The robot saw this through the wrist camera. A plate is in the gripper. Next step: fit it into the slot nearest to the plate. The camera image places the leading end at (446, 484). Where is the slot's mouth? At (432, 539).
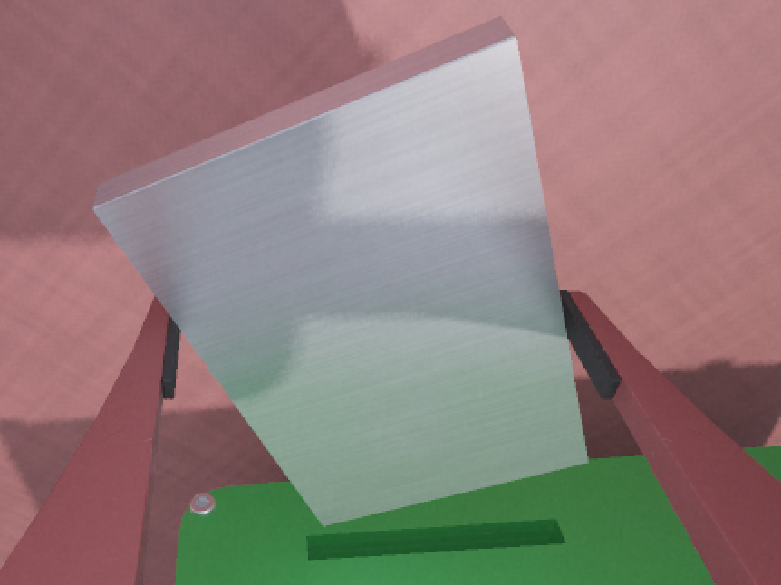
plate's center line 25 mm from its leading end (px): (416, 417)
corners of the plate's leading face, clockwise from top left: (320, 502), (577, 438), (588, 463), (323, 526)
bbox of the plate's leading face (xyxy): [320, 438, 588, 526]
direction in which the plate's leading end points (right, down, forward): [0.41, 0.63, 0.66]
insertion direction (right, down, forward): [0.12, 0.75, 0.65]
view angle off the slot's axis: 33°
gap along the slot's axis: 15.7 mm
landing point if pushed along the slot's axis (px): (440, 527)
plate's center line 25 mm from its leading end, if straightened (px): (455, 401)

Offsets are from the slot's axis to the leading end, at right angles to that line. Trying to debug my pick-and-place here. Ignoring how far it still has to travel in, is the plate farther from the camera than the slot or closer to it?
Farther

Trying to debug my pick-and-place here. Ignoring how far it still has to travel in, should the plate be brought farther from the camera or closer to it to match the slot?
Closer

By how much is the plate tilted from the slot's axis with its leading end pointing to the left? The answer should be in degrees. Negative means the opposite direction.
-15

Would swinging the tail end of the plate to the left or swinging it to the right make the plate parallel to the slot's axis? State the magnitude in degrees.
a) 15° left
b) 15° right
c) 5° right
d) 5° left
b

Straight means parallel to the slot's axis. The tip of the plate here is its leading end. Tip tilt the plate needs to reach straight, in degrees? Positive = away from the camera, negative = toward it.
-10°

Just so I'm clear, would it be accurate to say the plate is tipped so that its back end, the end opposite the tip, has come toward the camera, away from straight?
Yes
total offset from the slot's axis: 3.7 mm
